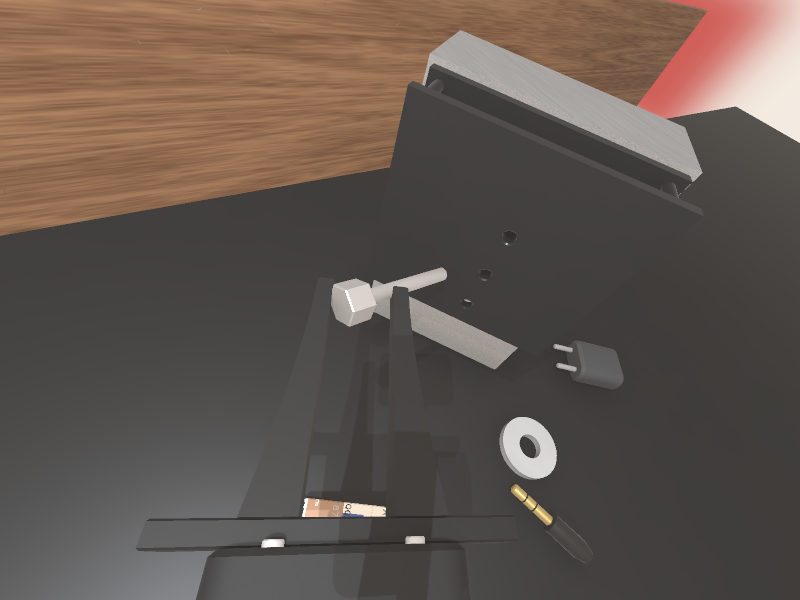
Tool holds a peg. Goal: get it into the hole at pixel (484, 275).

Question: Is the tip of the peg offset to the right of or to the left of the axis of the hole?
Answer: Left
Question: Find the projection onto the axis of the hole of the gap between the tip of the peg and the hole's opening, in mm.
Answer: 12.9
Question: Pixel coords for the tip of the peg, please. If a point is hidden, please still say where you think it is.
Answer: (443, 273)
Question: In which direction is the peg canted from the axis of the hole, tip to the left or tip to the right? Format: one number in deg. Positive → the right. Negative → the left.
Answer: 30
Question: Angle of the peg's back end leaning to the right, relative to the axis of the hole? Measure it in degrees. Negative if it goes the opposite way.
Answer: -30
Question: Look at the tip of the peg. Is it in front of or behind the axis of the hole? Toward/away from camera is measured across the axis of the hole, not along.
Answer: In front
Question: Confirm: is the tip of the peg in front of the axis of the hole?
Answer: Yes
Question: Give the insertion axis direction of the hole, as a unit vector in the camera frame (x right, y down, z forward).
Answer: [0.36, -0.70, 0.62]
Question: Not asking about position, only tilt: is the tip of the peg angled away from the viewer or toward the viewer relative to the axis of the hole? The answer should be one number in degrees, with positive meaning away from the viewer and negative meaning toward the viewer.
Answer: 16
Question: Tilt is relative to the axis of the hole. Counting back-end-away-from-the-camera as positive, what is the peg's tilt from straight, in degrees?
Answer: -16 degrees
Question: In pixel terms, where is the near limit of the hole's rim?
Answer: (487, 270)
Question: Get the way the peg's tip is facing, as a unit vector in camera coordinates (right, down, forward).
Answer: [0.73, -0.26, 0.64]
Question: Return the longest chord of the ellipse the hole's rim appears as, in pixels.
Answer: 13
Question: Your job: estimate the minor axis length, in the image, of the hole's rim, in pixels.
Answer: 10
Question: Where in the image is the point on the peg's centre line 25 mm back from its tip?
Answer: (406, 285)
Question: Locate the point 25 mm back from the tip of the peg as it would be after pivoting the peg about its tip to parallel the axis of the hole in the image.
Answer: (426, 309)
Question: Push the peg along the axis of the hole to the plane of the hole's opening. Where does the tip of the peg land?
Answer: (450, 257)
